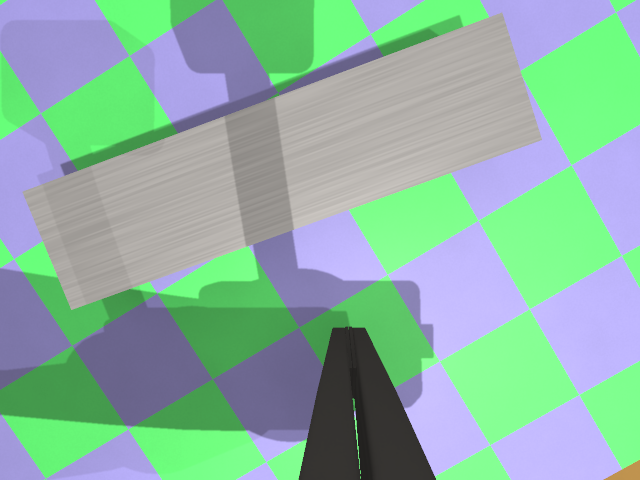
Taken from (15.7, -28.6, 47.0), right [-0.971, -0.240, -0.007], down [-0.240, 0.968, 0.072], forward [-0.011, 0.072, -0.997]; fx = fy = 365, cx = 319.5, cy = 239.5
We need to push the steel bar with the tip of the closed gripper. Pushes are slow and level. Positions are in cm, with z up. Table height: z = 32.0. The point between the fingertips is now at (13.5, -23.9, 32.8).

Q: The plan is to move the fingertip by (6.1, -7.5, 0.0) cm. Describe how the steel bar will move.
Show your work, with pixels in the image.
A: The push goes from (348, 341) to (240, 115).
In the image, it goes mostly up.
The center of mass is at (284, 171).
The push's line passes left of the center of mass.
Pushing up, left of the center of mass, turns it clockwise.
Answer: It slides, and turns clockwise by about 30° (seen from above).

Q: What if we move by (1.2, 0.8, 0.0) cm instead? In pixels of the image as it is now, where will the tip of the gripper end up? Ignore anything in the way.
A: (314, 353)

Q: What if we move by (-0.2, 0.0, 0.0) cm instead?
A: (353, 342)

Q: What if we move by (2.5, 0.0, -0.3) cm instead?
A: (287, 324)

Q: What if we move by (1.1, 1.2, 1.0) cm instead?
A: (312, 375)
